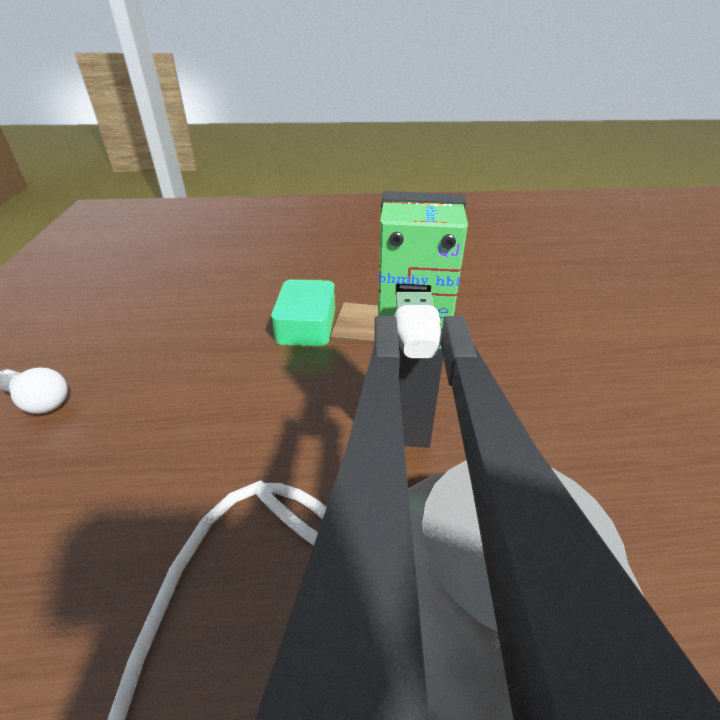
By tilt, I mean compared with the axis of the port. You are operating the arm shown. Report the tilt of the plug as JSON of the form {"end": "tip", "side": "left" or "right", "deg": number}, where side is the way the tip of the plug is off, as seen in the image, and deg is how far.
{"end": "tip", "side": "left", "deg": 5}

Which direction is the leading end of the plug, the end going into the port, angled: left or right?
left
